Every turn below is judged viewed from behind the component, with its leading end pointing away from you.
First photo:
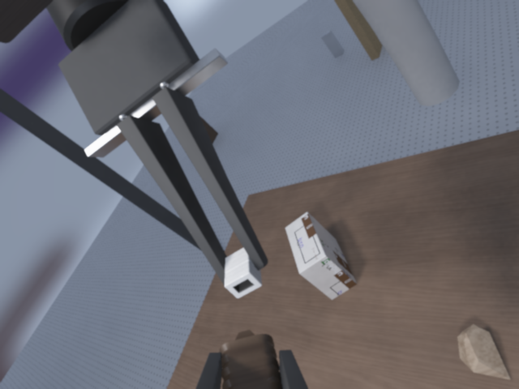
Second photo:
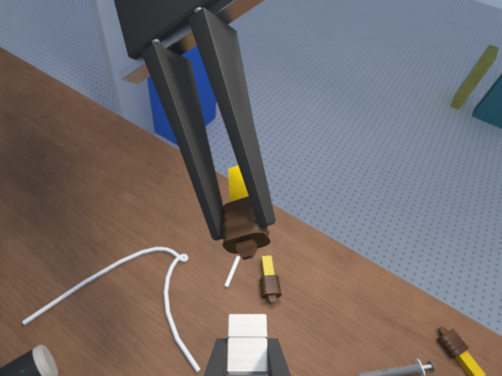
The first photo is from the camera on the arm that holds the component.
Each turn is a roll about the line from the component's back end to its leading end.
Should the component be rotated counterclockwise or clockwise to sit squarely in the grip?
Clockwise
